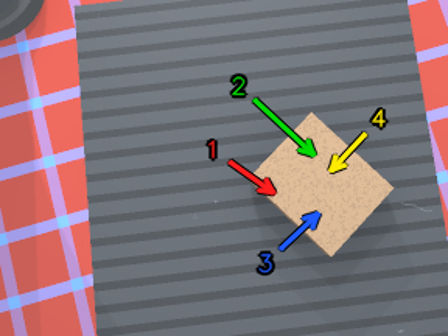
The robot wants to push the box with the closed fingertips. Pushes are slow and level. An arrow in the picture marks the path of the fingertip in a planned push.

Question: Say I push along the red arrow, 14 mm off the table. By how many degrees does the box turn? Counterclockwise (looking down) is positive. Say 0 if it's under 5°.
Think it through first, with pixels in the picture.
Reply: The push goes from (230, 162) to (272, 192).
In the picture, it goes mostly right.
The center of mass is at (319, 184).
The push's line passes below the center of mass.
Pushing right, below the center of mass, turns it counterclockwise.
Answer: 14
